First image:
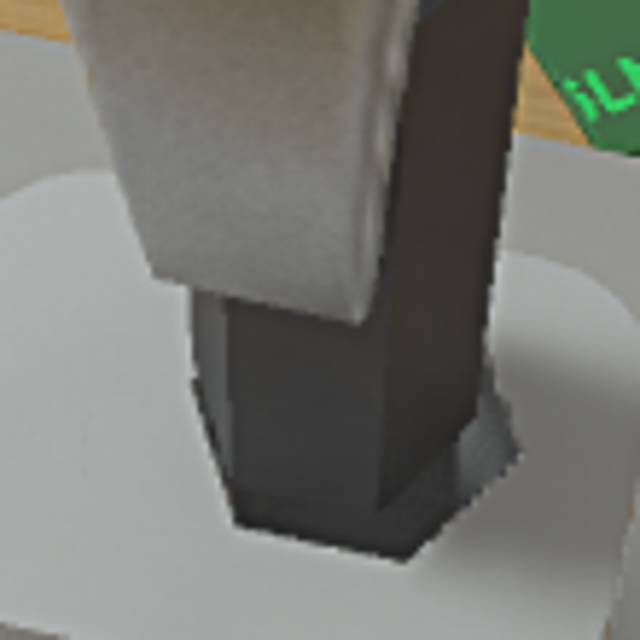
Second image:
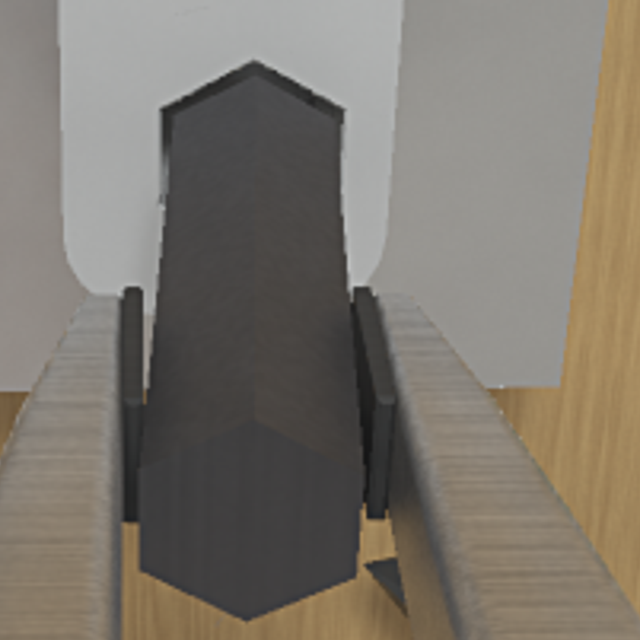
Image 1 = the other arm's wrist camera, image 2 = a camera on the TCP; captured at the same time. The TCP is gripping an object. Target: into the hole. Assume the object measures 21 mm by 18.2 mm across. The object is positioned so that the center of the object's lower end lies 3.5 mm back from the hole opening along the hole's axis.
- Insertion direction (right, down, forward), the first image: [-0.01, 0.50, 0.86]
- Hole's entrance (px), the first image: [356, 416]
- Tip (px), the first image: [332, 388]
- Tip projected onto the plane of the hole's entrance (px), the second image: [251, 145]
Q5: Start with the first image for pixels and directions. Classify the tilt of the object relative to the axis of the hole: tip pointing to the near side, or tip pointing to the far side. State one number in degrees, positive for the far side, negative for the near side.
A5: 4
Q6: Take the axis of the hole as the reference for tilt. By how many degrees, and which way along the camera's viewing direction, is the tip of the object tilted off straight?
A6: 4° away from the camera
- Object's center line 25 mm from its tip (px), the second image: [252, 271]
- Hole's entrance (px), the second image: [251, 159]
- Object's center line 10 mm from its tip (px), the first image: [335, 326]
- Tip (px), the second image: [253, 158]
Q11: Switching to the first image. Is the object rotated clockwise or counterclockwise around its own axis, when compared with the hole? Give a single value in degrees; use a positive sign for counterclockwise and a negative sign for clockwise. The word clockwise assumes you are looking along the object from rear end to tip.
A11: 0
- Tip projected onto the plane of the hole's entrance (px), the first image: [332, 412]
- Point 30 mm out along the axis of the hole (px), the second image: [269, 289]
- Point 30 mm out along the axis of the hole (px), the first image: [362, 193]
